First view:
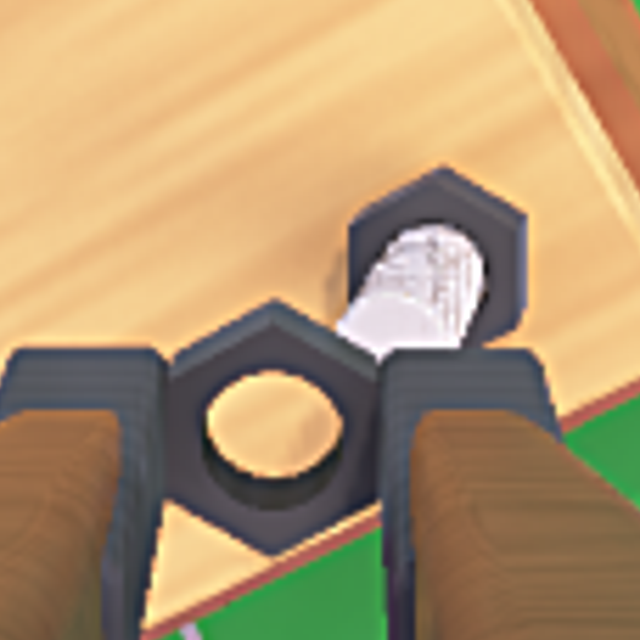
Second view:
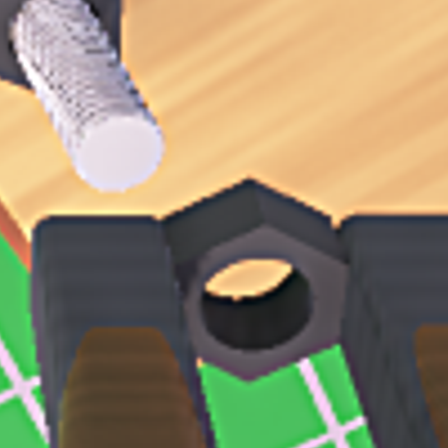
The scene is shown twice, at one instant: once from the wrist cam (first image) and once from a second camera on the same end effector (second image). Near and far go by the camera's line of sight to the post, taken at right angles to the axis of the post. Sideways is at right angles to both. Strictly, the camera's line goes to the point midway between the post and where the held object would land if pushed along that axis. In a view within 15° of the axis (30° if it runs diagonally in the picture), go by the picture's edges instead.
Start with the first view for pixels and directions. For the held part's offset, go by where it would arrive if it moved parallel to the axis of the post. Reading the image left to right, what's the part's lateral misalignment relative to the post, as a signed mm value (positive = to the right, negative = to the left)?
-3.7 mm
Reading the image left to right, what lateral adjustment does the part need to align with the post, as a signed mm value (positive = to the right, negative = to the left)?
+3.7 mm
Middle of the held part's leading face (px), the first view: (274, 410)
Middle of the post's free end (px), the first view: (390, 349)
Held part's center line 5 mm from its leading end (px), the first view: (272, 442)
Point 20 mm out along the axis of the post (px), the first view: (321, 468)
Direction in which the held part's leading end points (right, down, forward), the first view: [0.03, -0.19, 0.98]
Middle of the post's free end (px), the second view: (120, 154)
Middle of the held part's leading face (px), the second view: (241, 252)
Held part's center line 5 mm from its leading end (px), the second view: (256, 304)
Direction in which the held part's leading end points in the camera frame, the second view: [0.05, -0.49, 0.87]
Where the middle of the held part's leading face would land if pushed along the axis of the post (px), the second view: (178, 146)
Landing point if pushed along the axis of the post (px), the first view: (317, 347)
